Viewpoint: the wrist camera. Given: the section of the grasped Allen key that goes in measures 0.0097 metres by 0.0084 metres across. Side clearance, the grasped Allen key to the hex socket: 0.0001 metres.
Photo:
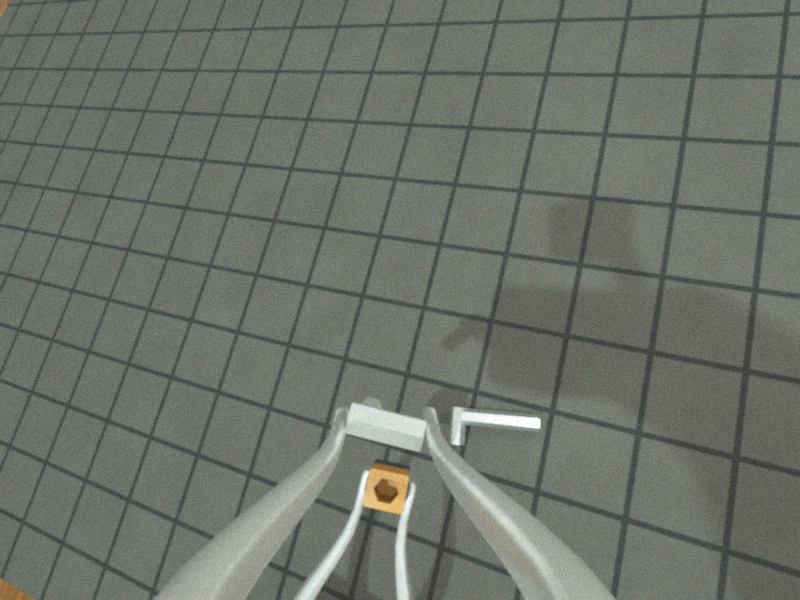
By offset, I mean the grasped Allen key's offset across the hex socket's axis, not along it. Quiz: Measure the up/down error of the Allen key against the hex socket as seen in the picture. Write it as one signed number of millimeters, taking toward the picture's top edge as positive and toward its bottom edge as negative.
+31.2 mm

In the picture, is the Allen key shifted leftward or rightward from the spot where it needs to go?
It's shifted leftward.

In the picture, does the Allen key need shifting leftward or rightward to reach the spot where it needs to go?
It needs shifting rightward.

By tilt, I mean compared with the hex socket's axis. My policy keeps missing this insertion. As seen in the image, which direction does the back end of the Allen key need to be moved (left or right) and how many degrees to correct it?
Left, 4 degrees

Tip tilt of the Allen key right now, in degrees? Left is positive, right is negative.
+4°
